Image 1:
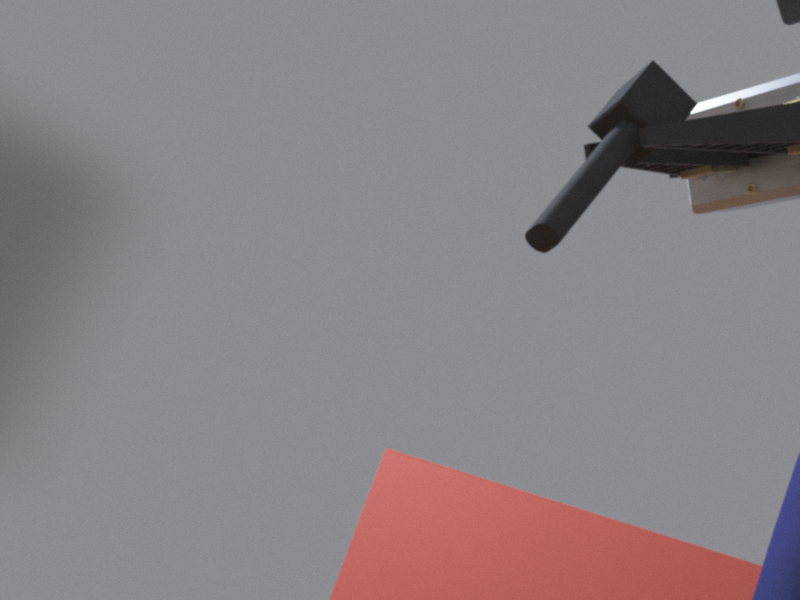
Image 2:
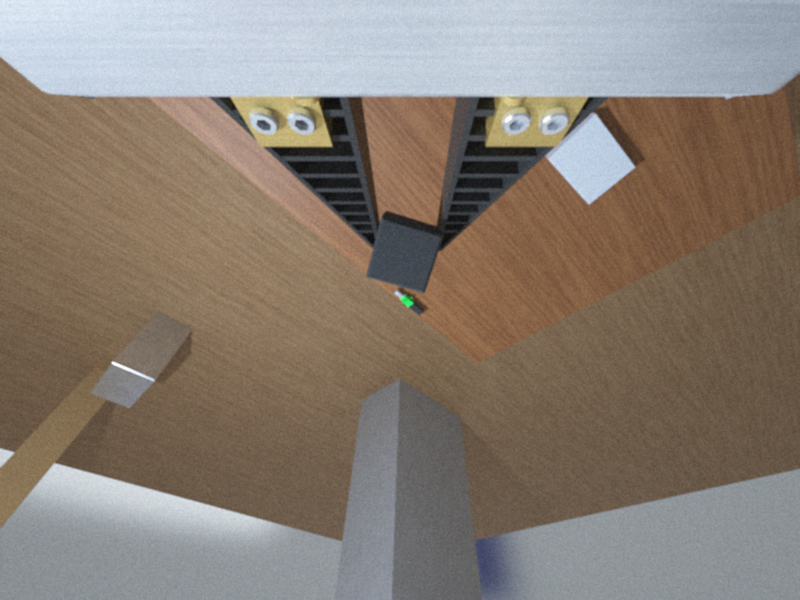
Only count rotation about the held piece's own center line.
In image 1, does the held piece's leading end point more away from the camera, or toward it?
toward

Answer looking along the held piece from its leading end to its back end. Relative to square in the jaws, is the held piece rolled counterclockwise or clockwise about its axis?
counterclockwise

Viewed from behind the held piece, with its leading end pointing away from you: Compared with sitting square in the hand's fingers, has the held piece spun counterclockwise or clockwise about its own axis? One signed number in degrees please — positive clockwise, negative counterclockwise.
+17
